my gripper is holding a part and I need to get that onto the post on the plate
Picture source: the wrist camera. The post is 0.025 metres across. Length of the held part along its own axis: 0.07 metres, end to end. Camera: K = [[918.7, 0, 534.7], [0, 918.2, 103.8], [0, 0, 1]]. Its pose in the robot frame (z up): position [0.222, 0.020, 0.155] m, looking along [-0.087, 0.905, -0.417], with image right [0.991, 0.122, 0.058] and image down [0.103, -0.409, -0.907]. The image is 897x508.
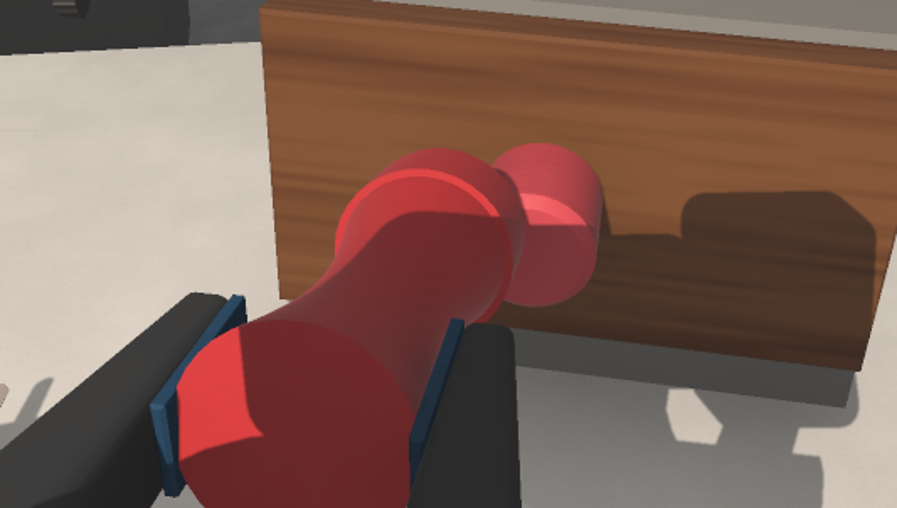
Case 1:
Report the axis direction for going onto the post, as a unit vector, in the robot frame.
[0.00, 1.00, 0.00]
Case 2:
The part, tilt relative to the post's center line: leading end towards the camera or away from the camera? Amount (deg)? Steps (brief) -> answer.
Leading end at x=442, y=228
50 mm back along its center line: x=354, y=354
If it were straight, that would be at x=360, y=431
The difference has a component of 63.9 px towards the camera
At about 5.83 px/mm, that's 63.9 / 5.83 = 11.0 mm
Its tail end leans asin(11.0 / 50) = 13° that way, so its leading end points away from the camera
Final answer: away, 13 degrees
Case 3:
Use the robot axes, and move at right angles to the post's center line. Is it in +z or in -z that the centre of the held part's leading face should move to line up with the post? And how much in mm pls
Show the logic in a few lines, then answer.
Move right ≈ 16.5 mm, along [0.98, 0.00, -0.22]
Move away from the camera ≈ 2.9 mm, along [-0.22, 0.00, -0.98]
z: 16.5 × -0.22 + 2.9 × -0.98 = -6.5 mm
Final answer: -z, 6.5 mm
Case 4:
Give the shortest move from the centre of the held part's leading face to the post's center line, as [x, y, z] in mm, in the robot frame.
[15.5, 0.0, -6.4]
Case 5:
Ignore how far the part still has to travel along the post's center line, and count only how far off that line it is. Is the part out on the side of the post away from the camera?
No
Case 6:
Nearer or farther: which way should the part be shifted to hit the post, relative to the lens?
Farther
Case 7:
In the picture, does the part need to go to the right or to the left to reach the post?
It needs to go to the right.
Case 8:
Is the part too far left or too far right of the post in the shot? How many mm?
Left, 16.5 mm
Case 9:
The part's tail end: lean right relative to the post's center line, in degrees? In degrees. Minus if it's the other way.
-4
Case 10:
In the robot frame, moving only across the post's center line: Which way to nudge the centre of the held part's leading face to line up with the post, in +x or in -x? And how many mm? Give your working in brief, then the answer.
Move right ≈ 16.5 mm, along [0.98, 0.00, -0.22]
Move away from the camera ≈ 2.9 mm, along [-0.22, 0.00, -0.98]
x: 16.5 × 0.98 + 2.9 × -0.22 = 15.5 mm
Final answer: +x, 15.5 mm
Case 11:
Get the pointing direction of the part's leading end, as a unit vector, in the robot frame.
[0.02, 0.97, -0.23]
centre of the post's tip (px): x=528, y=258
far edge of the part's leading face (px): x=419, y=302
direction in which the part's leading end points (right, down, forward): [0.13, -0.19, 0.97]
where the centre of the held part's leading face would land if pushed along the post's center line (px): x=446, y=218
